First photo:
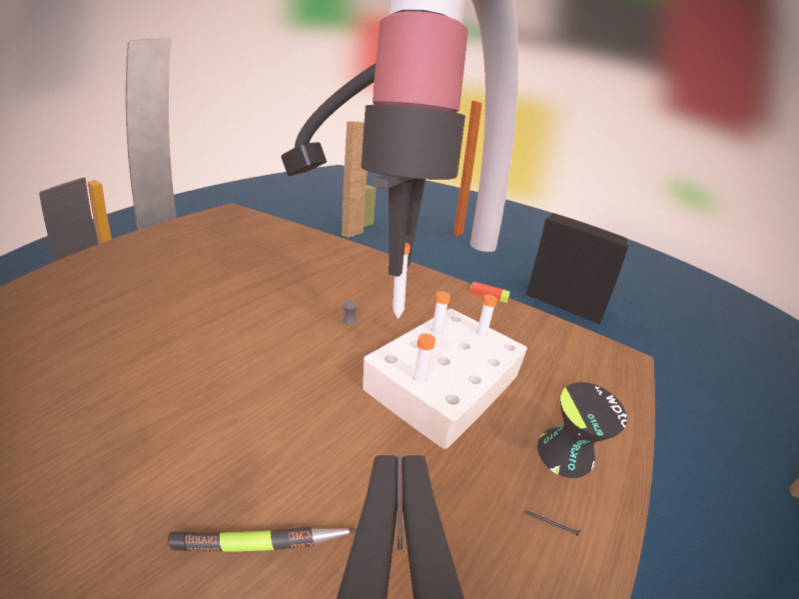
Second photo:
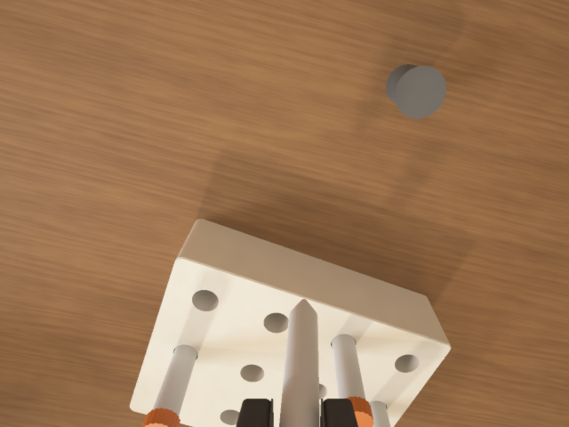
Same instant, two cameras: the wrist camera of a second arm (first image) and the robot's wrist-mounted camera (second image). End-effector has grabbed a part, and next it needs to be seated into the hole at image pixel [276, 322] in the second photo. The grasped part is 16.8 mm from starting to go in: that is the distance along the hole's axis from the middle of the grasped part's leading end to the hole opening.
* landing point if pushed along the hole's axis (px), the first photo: [396, 330]
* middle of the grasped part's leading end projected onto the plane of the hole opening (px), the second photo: [303, 279]
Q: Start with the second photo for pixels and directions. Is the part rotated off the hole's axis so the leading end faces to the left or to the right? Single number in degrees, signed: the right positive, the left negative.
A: +2
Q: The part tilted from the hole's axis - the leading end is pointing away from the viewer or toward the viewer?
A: away
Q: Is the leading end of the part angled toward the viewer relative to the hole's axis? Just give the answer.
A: no
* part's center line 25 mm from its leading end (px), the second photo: [302, 343]
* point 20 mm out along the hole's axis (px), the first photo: [418, 327]
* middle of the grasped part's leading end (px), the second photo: [303, 301]
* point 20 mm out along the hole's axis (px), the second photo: [274, 353]
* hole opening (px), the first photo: [415, 344]
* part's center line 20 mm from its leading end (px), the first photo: [398, 300]
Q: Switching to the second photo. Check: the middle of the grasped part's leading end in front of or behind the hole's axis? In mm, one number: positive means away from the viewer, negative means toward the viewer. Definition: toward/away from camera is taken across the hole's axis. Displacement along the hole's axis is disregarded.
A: -26
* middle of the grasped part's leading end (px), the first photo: [398, 317]
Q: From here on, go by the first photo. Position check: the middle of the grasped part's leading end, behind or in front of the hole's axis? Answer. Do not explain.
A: behind
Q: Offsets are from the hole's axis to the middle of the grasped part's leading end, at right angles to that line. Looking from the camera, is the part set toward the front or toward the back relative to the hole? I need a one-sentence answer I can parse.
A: It is set toward the back.
